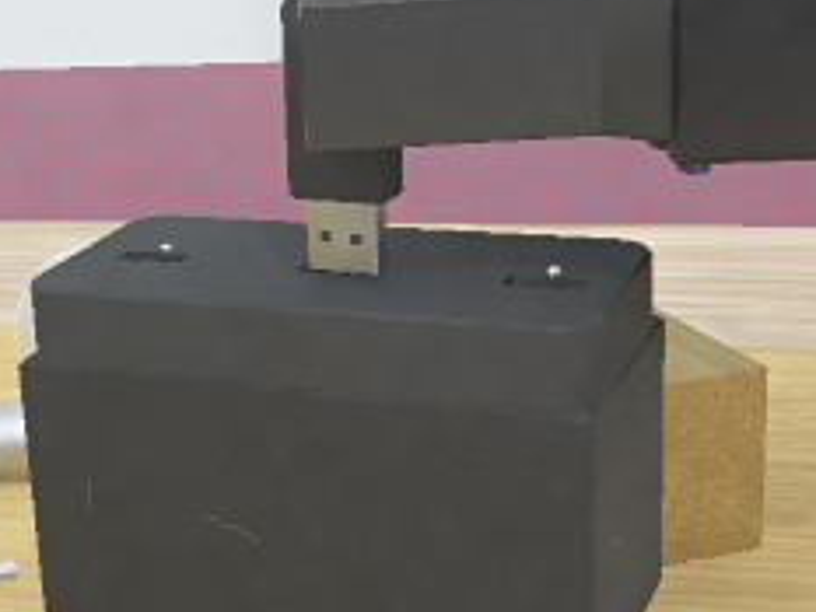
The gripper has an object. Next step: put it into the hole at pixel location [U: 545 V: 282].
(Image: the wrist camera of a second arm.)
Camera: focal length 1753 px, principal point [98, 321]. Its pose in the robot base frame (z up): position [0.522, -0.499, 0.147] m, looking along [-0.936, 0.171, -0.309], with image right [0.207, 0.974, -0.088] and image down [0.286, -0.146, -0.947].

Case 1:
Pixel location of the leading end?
[348, 268]
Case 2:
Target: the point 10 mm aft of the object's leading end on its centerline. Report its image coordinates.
[346, 208]
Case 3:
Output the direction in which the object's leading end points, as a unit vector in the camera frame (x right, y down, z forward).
[0.08, 0.95, 0.30]
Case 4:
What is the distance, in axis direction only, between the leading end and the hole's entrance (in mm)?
2.1
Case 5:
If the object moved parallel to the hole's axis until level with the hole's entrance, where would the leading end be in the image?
[348, 281]
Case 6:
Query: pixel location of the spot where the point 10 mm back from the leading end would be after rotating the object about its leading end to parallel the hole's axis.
[345, 208]
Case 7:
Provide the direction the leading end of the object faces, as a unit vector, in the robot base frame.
[0.01, -0.02, -1.00]
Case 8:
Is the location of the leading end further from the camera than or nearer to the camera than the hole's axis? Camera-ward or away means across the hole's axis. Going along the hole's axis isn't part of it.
Further
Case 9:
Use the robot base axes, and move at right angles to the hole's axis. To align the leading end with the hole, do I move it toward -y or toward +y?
+y
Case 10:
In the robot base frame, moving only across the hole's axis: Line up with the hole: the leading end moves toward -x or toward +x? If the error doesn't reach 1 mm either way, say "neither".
+x
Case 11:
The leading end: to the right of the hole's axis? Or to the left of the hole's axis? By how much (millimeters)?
30.4 mm left
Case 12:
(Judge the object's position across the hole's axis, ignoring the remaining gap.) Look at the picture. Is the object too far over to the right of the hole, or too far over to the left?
left
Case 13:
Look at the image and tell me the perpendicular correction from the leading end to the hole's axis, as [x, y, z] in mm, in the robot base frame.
[14.6, 26.8, 0.0]
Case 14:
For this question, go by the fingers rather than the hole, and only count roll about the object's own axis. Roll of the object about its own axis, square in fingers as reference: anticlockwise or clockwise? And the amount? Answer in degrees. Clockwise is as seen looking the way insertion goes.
28 degrees clockwise
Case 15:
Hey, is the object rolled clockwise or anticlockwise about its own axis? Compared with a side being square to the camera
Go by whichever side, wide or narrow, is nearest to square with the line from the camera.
Clockwise
